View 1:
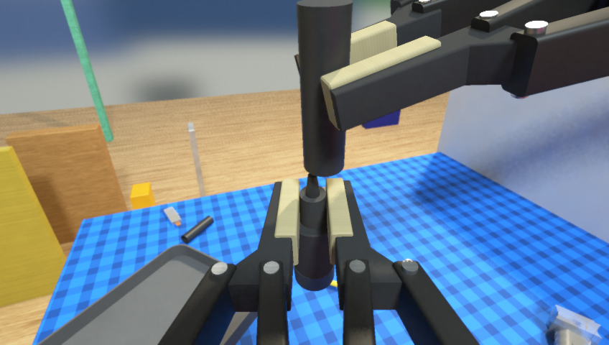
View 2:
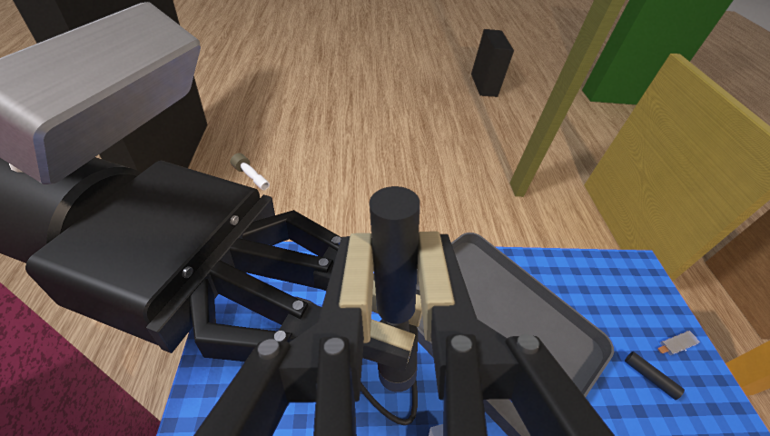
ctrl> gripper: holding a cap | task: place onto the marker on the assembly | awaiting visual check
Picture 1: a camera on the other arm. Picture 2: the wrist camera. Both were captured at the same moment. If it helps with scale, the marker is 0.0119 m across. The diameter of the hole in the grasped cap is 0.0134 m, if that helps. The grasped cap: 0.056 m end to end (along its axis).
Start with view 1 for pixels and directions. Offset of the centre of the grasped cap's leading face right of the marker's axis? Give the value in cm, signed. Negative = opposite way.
0.45
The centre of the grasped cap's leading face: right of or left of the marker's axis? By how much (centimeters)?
0.45 cm right
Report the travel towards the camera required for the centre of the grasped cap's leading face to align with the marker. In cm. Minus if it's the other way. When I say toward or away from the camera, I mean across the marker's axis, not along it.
0.18
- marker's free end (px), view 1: [312, 175]
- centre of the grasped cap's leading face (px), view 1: [323, 165]
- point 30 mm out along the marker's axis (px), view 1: [310, 103]
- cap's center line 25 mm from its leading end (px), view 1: [324, 104]
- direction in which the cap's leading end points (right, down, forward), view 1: [0.03, 0.81, 0.59]
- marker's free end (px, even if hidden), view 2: [395, 301]
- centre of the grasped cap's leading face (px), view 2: [396, 307]
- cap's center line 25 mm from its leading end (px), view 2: [395, 266]
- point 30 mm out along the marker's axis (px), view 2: [394, 254]
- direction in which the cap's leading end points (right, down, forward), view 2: [0.02, 0.74, 0.67]
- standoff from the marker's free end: 0.35 cm
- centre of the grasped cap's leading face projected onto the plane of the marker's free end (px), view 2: [396, 311]
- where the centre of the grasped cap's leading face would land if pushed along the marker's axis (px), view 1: [323, 172]
